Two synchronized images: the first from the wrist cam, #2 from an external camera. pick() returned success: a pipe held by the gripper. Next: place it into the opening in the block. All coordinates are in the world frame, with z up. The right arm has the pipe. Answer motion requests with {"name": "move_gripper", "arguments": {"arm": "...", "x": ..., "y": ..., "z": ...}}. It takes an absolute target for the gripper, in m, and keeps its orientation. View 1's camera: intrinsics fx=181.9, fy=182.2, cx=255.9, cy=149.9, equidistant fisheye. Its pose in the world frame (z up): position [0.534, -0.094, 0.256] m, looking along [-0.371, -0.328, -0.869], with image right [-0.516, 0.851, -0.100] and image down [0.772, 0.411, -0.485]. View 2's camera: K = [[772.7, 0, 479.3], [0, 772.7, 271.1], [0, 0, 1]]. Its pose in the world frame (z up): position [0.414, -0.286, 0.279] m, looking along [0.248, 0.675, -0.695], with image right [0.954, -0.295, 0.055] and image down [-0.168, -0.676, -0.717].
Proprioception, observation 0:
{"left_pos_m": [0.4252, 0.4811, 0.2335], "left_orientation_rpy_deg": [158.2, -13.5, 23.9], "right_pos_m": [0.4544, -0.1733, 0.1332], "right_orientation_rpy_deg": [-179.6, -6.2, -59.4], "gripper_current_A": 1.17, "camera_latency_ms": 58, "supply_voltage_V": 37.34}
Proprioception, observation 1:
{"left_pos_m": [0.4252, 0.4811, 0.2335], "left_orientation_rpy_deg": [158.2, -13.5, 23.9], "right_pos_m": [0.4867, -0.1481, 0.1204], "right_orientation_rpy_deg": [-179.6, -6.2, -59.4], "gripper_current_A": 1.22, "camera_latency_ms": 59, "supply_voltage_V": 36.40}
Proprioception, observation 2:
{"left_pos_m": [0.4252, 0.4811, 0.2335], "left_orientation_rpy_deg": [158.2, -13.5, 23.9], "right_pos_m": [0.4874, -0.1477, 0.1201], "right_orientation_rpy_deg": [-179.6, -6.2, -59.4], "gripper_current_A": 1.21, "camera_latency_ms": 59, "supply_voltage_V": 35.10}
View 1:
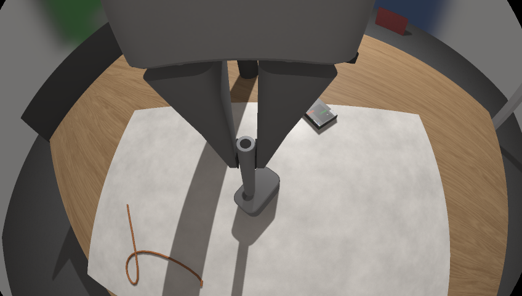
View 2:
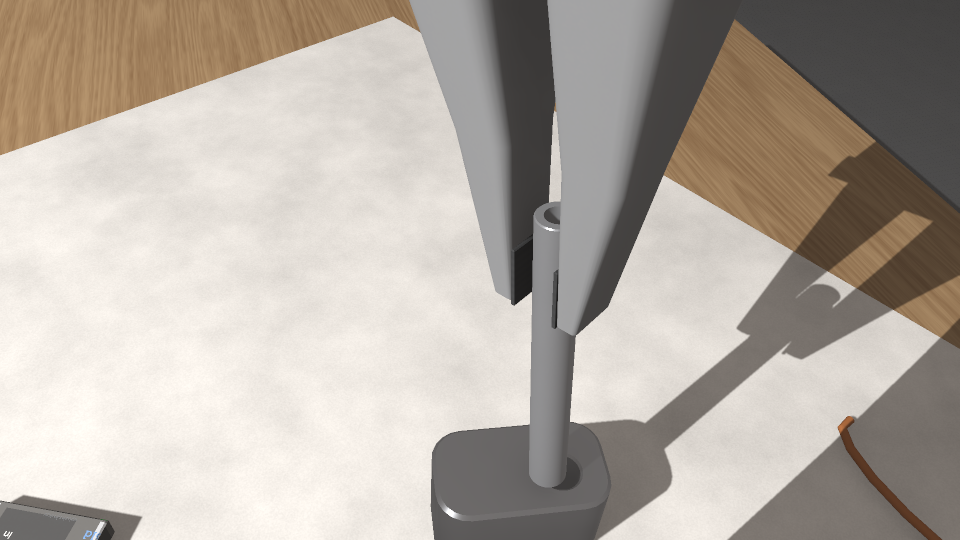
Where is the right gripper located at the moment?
[0.4874, -0.1477, 0.1201]
